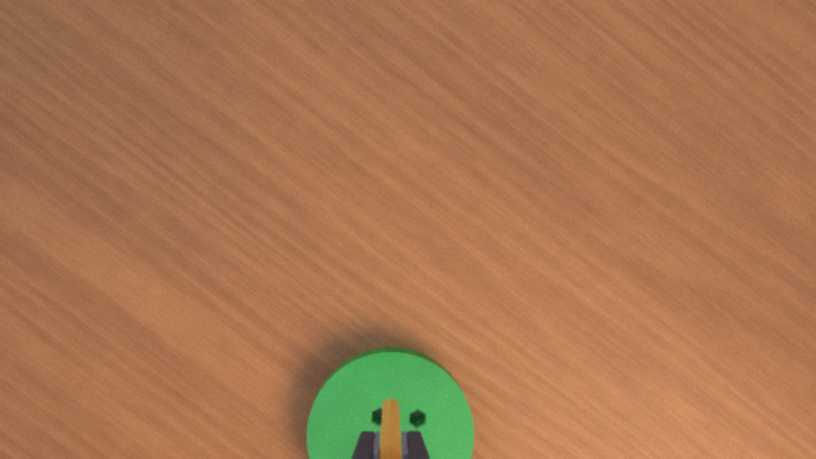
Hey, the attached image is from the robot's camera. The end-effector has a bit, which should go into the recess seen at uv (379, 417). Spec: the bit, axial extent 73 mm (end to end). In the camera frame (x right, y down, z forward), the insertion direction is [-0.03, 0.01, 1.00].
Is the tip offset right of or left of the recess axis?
Right
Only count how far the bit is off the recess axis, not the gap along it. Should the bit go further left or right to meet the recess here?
left
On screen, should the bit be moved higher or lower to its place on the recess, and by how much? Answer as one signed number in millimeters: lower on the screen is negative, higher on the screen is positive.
-14.4 mm
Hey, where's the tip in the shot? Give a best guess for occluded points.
(390, 406)
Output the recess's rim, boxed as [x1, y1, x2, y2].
[371, 409, 387, 425]
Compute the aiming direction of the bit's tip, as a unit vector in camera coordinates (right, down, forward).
[-0.03, 0.01, 1.00]
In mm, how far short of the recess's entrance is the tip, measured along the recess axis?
35.2 mm
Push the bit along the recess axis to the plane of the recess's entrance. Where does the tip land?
(390, 383)
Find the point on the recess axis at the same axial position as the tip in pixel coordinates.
(377, 445)
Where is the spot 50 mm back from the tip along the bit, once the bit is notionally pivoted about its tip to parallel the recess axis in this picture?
(390, 454)
